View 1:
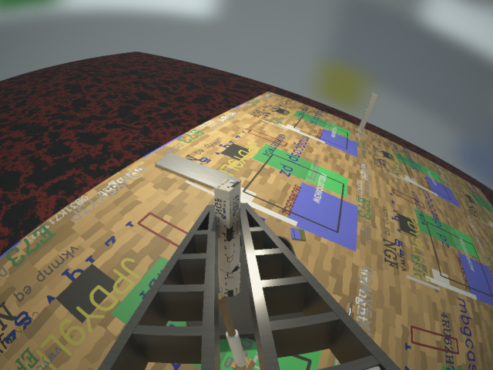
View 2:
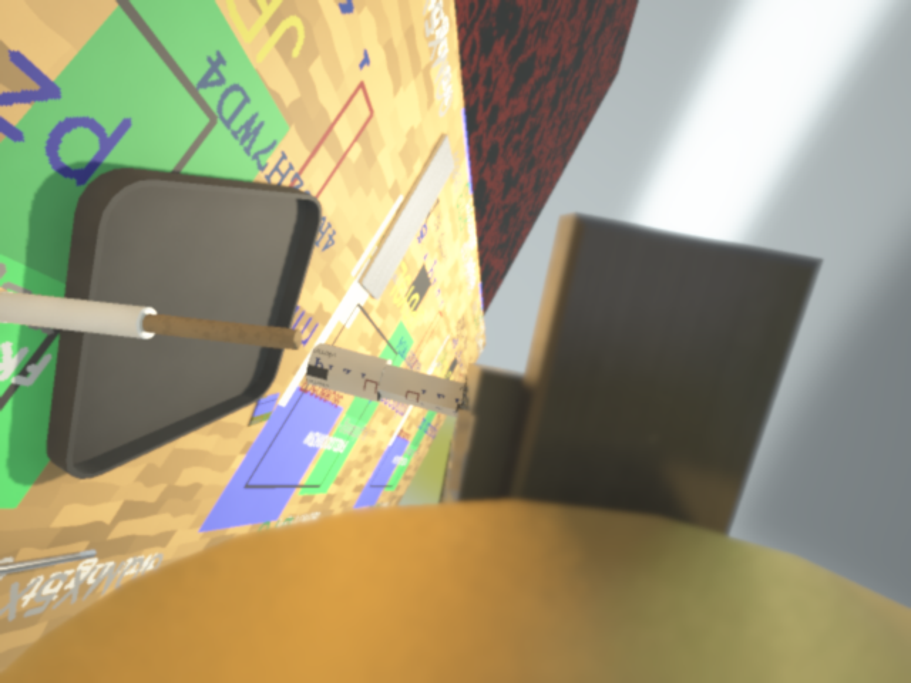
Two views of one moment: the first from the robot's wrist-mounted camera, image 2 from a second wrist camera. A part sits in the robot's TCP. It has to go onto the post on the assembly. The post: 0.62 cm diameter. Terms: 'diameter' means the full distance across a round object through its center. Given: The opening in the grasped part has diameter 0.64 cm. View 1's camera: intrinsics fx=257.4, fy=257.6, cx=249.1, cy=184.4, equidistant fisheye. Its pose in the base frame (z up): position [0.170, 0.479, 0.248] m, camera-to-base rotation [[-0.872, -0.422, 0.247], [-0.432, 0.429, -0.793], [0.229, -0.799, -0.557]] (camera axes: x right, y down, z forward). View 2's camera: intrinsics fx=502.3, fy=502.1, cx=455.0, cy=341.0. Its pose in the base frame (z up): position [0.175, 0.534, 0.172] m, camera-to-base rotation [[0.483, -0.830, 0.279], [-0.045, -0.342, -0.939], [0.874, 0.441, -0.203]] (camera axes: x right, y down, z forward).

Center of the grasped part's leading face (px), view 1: [229, 289]
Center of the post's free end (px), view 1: [220, 296]
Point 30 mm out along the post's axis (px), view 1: [211, 263]
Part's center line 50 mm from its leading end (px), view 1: [228, 226]
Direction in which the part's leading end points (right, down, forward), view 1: [-0.03, 0.90, 0.44]
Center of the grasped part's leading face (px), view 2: [314, 363]
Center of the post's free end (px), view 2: [297, 339]
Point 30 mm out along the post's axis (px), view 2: [396, 351]
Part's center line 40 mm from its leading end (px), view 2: [442, 396]
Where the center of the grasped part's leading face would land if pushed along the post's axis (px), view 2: [298, 361]
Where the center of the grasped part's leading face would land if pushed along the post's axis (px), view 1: [231, 294]
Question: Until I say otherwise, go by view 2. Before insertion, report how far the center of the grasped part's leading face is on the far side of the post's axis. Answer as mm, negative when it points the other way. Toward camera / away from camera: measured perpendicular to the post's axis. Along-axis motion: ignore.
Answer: +2.1
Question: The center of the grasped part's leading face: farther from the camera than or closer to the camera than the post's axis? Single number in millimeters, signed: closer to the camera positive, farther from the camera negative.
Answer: -2.1
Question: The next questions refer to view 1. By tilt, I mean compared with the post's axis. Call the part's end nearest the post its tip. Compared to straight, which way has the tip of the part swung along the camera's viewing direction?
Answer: Away from the camera
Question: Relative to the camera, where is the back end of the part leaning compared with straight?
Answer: Toward the camera
